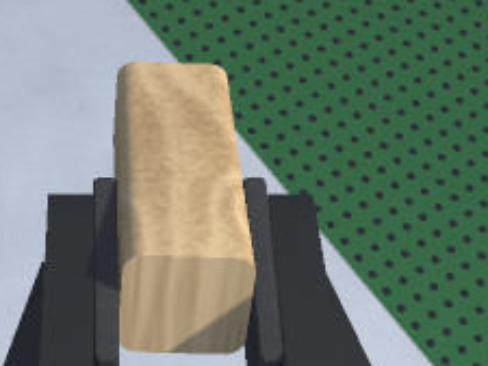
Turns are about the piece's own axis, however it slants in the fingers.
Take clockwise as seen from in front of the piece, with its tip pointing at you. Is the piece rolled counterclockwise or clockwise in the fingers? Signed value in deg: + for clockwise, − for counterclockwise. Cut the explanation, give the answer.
-2
